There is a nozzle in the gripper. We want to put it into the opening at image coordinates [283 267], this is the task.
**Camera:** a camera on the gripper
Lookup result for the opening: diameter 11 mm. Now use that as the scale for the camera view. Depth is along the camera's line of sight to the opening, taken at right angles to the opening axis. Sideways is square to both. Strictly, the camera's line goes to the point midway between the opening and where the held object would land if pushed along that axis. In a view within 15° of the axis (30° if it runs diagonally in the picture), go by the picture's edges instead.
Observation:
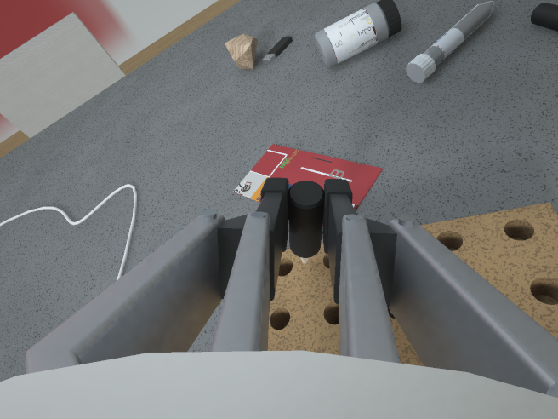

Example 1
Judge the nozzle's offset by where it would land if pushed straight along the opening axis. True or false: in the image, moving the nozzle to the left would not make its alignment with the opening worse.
True

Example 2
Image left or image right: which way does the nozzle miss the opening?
Image right

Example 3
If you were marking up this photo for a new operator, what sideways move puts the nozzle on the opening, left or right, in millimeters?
Left, 11 mm

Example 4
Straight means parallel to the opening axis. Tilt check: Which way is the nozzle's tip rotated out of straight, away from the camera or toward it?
The tip is rotated 13° away from the camera.

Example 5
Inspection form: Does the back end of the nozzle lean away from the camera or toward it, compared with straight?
The back end leans 13° toward the camera.

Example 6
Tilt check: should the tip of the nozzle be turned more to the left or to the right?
right

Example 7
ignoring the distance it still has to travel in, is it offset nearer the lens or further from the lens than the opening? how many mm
nearer the lens, 9 mm

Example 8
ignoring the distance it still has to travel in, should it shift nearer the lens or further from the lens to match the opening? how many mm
further from the lens, 9 mm
